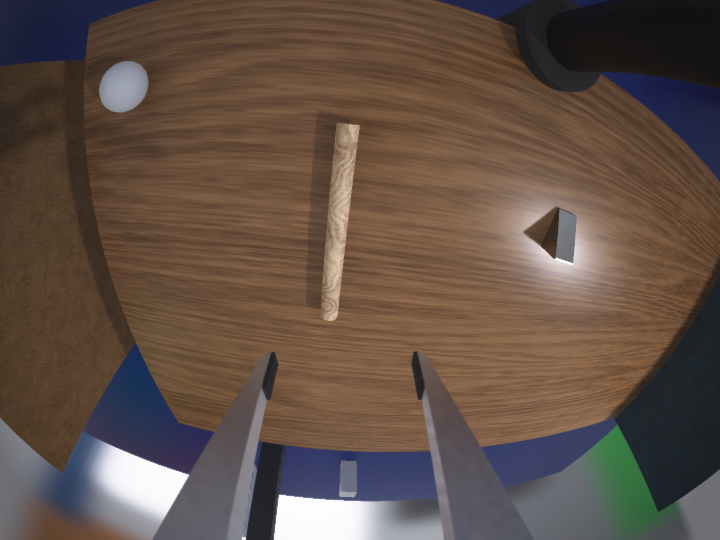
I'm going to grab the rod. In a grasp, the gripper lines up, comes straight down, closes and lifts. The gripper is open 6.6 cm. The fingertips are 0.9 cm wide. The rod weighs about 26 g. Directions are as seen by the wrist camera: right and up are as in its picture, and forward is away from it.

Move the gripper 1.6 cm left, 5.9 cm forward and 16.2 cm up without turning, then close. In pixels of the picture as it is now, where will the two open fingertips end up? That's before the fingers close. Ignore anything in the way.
(285, 112) and (372, 108)

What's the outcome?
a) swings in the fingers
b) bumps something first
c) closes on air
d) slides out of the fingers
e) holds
c

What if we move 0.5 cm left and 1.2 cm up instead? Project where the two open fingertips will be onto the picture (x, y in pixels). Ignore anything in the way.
(265, 333) and (402, 332)

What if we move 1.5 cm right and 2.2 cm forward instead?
(313, 347) and (431, 345)

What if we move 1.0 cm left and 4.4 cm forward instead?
(280, 337) and (384, 337)

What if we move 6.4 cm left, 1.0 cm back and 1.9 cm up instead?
(157, 316) and (274, 321)

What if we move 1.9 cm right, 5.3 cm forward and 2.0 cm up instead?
(326, 305) and (427, 303)

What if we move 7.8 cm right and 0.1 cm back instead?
(437, 359) and (547, 347)

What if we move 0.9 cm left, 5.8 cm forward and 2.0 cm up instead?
(286, 304) and (384, 303)

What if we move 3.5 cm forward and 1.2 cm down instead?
(293, 359) and (402, 358)
